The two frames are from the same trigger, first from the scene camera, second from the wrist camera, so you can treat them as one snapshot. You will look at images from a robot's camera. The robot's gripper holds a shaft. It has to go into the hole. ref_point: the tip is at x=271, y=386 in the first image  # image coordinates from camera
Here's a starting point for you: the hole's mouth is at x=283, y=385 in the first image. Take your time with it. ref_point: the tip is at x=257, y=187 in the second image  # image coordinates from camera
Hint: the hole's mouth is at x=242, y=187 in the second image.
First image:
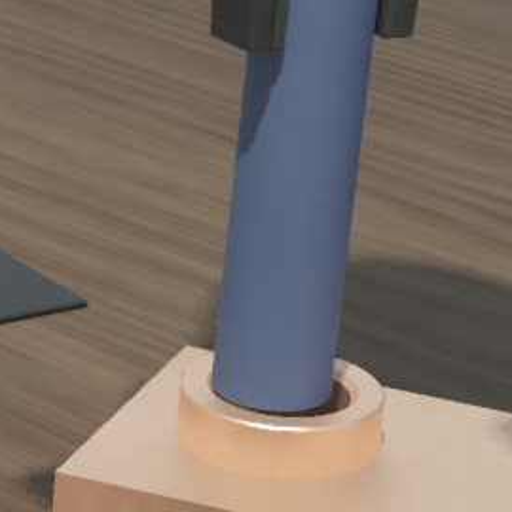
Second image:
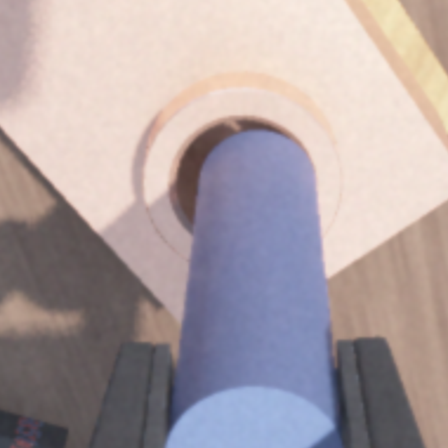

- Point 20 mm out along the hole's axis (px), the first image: x=294, y=277
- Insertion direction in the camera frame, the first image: [-0.11, 0.97, 0.23]
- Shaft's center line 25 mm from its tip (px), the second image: x=257, y=250
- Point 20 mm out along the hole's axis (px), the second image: x=242, y=236
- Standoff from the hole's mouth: 0.0 cm
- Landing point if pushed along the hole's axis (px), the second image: x=257, y=186
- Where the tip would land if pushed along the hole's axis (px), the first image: x=270, y=388
